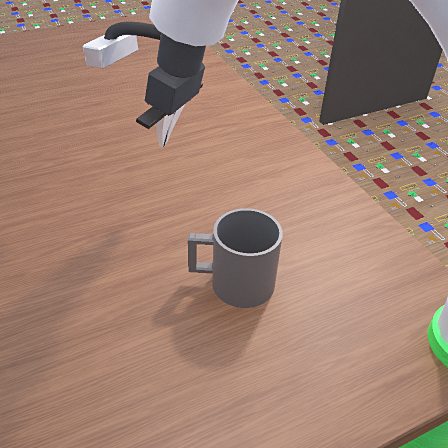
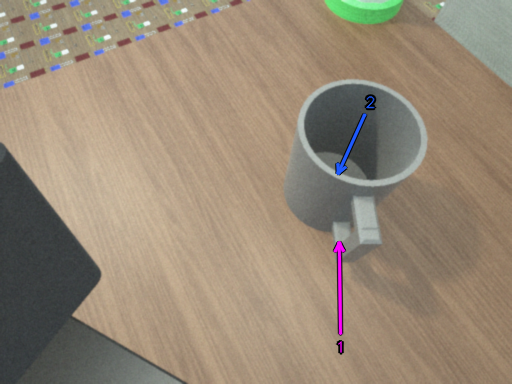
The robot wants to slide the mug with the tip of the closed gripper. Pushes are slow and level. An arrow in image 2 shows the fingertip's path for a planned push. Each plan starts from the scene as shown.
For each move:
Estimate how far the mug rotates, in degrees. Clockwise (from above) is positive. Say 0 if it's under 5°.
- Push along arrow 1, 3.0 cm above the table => 0
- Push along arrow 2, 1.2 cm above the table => 0
